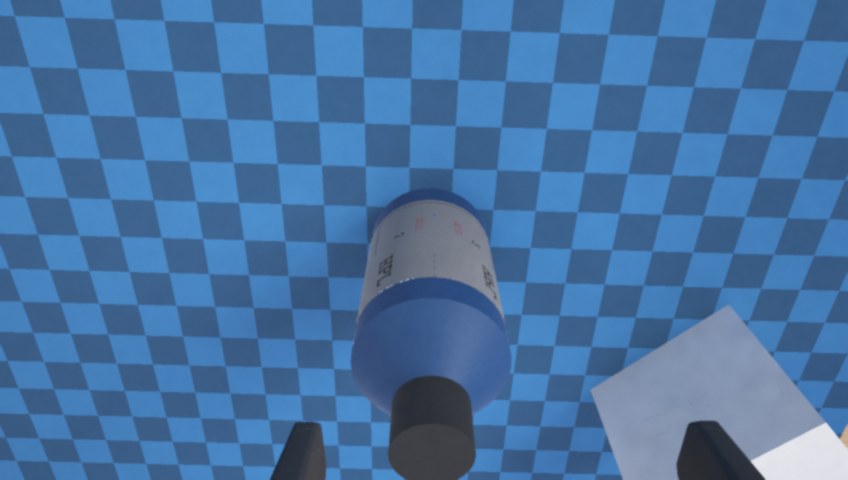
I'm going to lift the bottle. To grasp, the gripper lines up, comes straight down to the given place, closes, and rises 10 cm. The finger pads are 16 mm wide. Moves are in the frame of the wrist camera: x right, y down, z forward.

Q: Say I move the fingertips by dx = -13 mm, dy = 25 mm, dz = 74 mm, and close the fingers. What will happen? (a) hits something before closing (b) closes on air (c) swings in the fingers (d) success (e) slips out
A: d

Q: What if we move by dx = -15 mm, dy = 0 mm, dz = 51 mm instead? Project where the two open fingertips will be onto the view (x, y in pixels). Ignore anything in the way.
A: (302, 382) and (549, 381)

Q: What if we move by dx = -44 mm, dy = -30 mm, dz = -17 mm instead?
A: (53, 305) and (470, 304)
